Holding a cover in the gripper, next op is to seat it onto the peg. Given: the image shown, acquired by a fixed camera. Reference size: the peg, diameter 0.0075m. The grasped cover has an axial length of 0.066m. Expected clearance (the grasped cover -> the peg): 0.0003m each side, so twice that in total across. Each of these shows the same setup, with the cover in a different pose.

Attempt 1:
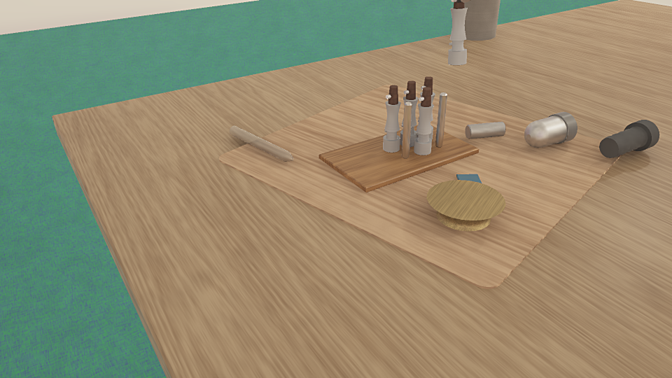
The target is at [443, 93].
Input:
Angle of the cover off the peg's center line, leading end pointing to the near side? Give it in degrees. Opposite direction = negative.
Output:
+6.0
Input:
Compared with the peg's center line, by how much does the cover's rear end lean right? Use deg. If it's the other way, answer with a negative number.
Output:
-3.9
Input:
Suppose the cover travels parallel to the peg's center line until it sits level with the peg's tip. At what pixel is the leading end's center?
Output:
[454, 93]

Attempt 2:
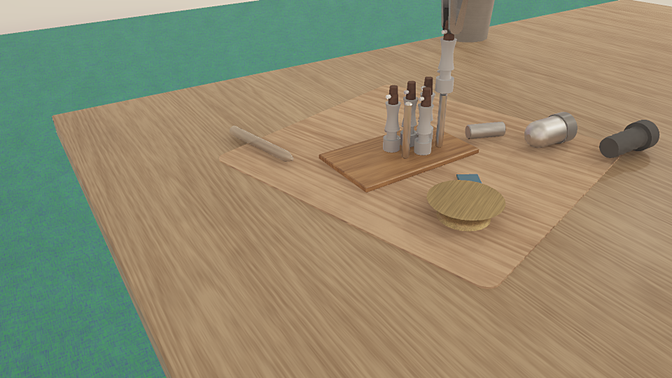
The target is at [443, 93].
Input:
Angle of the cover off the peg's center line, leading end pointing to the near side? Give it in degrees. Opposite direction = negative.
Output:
-0.1
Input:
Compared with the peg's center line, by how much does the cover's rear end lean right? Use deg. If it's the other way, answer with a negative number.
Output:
0.0
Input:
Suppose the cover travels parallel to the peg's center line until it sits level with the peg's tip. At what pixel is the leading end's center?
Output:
[443, 93]

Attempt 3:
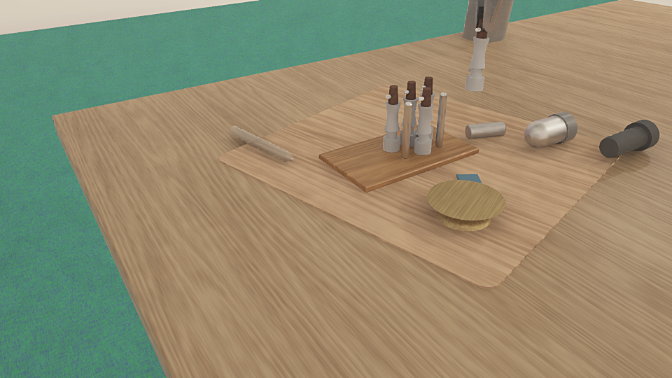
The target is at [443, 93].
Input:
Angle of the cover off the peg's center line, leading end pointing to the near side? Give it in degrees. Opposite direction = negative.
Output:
+5.5
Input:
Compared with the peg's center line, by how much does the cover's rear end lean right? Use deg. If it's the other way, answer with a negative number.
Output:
+1.7
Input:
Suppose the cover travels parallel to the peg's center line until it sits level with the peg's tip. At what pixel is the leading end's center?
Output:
[473, 90]

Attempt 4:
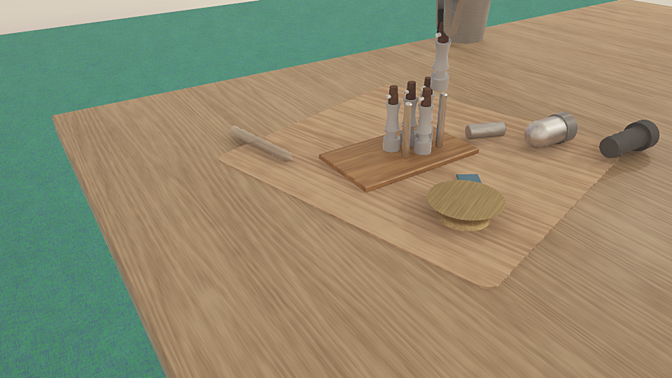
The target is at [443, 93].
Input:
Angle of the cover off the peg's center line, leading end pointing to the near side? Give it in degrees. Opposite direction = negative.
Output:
-14.6
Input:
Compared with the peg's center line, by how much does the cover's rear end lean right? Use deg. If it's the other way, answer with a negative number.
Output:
+0.1
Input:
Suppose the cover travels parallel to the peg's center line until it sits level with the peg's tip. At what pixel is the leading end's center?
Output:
[438, 92]

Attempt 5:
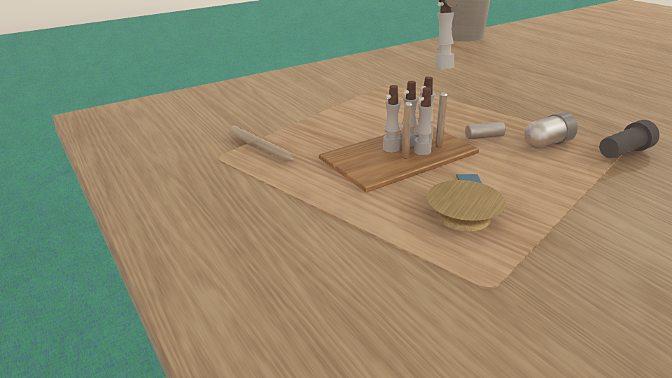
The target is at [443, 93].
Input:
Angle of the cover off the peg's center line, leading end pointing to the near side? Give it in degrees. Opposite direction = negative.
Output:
+7.7
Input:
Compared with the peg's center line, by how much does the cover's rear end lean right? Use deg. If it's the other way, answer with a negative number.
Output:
-4.2
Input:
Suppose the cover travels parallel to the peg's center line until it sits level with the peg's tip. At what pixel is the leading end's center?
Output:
[442, 94]

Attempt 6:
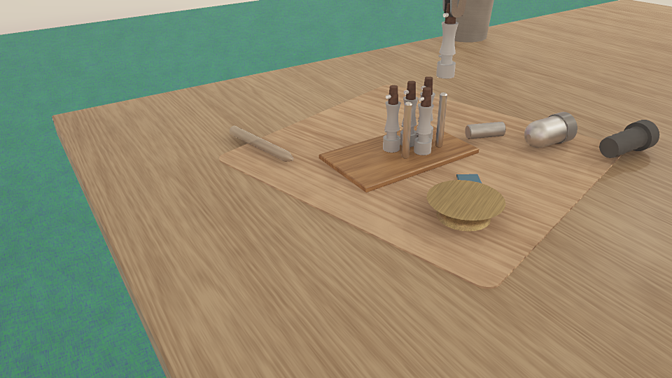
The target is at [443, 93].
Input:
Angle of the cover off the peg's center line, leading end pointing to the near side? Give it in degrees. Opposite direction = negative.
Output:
0.0
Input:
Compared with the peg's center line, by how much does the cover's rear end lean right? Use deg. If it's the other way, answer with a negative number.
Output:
0.0
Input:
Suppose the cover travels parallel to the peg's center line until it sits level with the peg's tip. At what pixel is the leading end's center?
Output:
[443, 93]

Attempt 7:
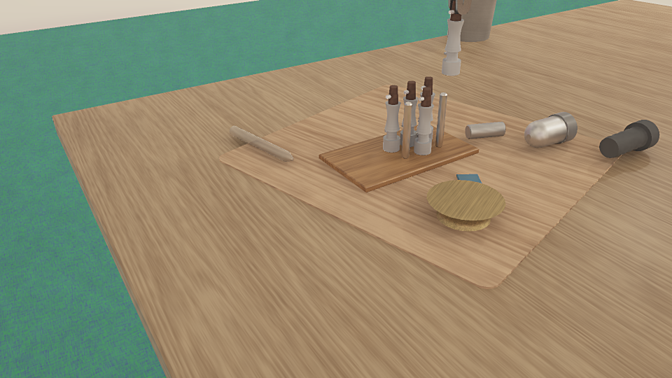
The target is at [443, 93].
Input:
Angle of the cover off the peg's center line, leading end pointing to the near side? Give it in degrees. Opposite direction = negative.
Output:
0.0
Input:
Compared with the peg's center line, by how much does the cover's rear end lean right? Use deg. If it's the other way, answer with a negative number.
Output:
0.0
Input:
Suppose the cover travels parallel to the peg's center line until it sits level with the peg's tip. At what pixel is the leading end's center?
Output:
[448, 92]

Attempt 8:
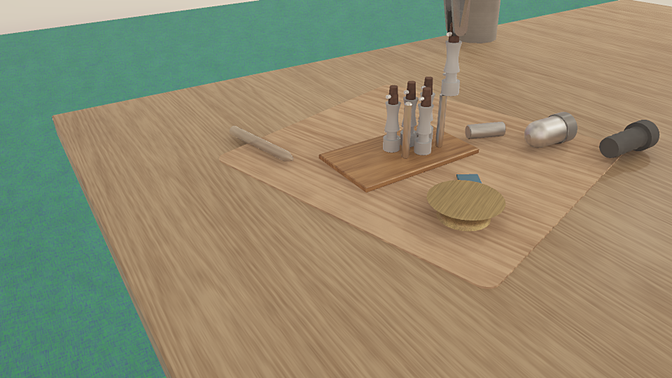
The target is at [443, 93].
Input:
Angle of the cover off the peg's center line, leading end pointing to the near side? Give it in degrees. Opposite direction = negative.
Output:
+2.3
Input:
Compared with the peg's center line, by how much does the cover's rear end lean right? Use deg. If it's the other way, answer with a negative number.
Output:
-1.3
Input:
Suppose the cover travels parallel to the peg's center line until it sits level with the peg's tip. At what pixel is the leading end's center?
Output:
[449, 94]
